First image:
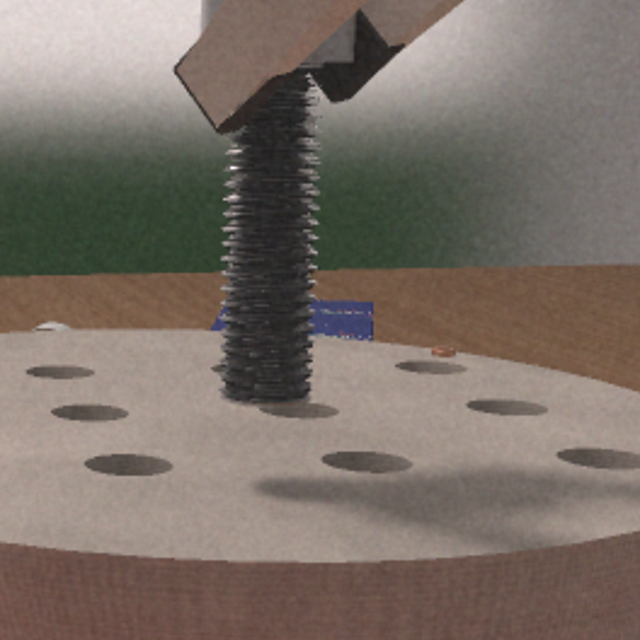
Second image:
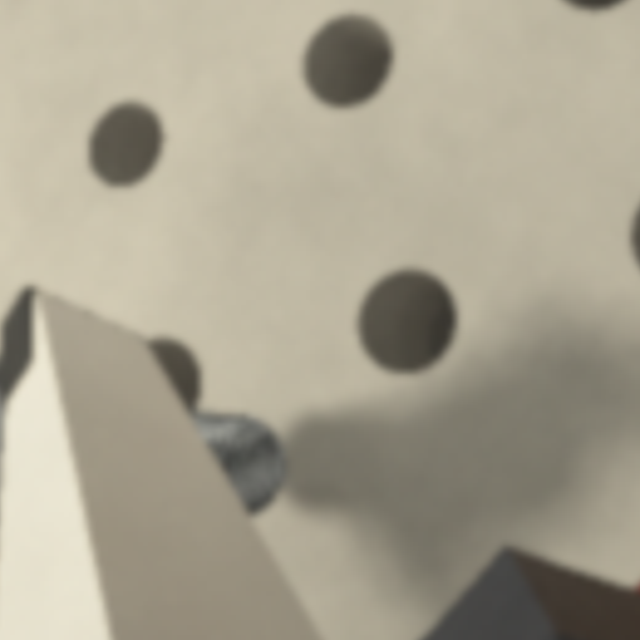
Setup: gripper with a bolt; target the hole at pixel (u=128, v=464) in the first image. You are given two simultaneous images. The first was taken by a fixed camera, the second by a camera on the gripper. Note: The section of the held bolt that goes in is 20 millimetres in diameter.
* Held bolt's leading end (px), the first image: (264, 399)
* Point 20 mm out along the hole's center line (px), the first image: (130, 379)
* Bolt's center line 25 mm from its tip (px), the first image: (268, 284)
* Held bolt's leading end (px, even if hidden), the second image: (239, 466)
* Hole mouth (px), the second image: (160, 384)
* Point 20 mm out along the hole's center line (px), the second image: (109, 379)
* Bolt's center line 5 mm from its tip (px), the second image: (227, 467)
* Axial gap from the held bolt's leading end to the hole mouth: 19.8 mm
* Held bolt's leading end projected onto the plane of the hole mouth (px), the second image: (283, 464)
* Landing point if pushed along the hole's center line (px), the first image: (261, 488)
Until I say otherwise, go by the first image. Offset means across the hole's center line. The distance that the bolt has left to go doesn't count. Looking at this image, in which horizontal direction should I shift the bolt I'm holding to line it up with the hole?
To the left.
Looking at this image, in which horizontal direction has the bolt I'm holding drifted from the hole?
To the right.
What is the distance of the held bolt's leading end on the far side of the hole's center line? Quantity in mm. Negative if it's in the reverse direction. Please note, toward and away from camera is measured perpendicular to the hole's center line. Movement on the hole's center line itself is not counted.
-15.3
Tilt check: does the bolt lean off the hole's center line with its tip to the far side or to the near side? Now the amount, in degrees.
0.0 degrees
